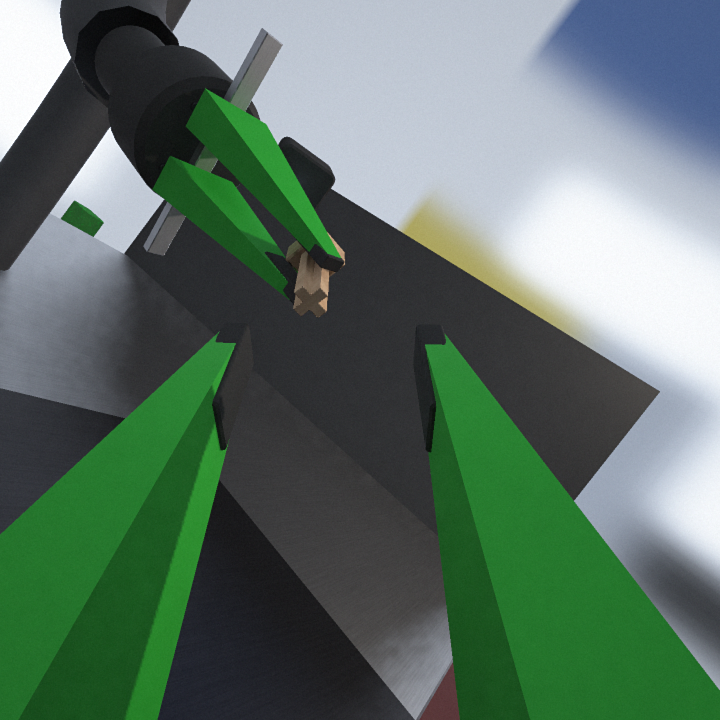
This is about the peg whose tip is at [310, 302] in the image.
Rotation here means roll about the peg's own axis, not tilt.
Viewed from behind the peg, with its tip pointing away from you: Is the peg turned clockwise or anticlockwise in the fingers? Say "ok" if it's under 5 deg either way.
Anticlockwise
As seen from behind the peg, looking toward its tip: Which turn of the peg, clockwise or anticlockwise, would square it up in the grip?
Clockwise
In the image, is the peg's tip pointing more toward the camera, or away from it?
Toward
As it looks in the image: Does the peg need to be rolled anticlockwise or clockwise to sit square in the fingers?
Anticlockwise
